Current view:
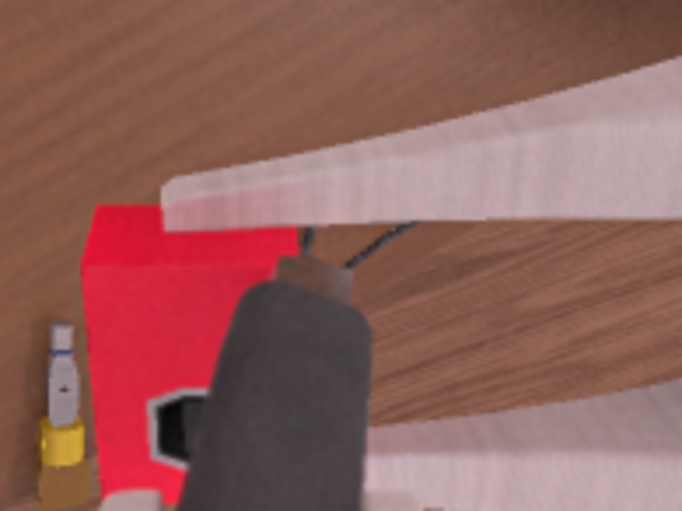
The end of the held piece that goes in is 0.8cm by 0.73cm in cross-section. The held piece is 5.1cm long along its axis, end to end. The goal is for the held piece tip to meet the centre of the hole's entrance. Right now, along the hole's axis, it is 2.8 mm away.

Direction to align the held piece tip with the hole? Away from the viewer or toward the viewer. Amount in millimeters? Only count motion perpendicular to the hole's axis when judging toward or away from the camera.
17.9 mm away
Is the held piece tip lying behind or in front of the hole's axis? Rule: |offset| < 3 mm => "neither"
In front
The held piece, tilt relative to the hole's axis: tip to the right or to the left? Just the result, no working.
Right
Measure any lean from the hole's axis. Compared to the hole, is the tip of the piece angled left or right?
Right.
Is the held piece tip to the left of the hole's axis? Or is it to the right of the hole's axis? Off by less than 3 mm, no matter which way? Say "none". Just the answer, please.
Right
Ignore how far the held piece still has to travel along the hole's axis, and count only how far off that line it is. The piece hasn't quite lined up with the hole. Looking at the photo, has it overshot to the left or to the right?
It has overshot to the right.
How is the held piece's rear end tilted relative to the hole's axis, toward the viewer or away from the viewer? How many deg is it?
0°
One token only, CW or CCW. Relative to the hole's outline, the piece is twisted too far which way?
CW
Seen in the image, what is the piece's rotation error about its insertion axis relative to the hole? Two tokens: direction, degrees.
clockwise 20
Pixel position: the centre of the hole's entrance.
(194,430)
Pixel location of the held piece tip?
(304,292)
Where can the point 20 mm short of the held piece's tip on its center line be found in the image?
(287,392)
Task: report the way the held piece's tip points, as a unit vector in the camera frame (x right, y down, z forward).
[0.09, -0.58, 0.81]
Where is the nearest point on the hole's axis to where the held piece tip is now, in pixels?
(192,443)
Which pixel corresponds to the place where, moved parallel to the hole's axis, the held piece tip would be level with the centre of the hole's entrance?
(303,280)
